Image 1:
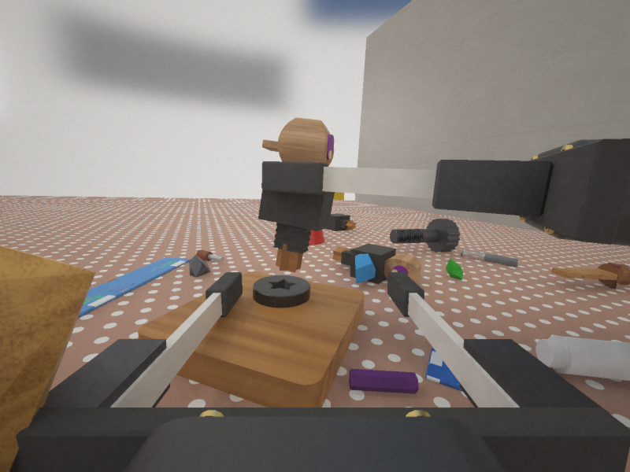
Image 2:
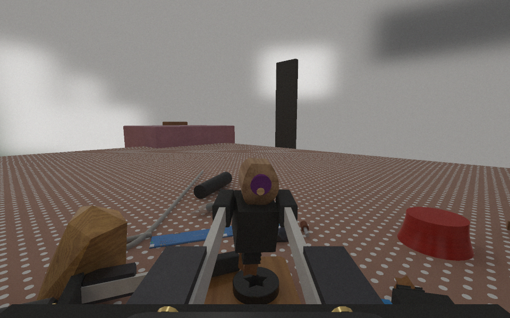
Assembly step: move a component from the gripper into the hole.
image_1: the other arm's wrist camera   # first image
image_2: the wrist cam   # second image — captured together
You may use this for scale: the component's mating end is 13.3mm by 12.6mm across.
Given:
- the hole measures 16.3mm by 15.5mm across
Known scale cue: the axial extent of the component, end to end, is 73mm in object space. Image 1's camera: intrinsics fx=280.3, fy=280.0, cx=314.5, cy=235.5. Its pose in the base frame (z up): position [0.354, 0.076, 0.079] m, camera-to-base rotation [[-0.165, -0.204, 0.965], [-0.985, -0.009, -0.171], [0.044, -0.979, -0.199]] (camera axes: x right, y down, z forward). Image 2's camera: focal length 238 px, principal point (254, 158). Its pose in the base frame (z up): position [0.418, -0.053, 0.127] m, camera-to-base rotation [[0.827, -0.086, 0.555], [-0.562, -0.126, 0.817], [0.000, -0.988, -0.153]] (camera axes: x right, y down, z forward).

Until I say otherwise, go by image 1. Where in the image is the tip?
(287, 268)
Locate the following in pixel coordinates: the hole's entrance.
(281, 284)
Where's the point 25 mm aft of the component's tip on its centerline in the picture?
(295, 221)
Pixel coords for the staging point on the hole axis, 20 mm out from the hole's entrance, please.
(282, 249)
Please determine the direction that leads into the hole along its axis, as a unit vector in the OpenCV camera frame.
[-0.04, 0.98, 0.20]
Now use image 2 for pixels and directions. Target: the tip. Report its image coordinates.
(248, 269)
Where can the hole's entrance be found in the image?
(255, 280)
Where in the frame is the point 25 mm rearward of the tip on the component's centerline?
(251, 235)
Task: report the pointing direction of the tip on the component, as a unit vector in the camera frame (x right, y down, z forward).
[-0.09, 0.96, 0.25]
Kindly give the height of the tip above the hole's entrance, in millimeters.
12
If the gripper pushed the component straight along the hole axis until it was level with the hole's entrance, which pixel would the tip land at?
(248, 286)
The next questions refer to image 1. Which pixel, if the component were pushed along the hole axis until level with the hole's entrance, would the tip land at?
(287, 289)
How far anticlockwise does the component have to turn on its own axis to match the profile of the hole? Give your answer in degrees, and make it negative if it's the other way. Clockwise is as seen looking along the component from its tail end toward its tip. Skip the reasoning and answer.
-5
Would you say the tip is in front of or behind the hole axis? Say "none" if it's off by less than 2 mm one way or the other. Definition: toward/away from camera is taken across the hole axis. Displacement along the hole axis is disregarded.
in front
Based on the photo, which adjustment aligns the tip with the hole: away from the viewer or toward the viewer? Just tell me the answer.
away
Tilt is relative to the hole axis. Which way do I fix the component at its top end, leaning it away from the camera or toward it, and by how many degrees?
Toward the camera, 2°
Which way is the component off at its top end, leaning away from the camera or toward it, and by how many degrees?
Away from the camera, 2°
